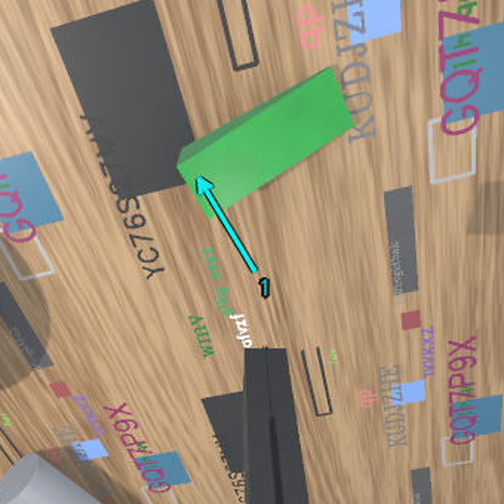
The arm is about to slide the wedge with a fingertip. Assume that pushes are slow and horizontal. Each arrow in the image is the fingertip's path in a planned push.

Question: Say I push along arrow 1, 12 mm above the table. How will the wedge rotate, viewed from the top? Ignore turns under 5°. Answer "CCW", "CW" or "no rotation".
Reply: CW
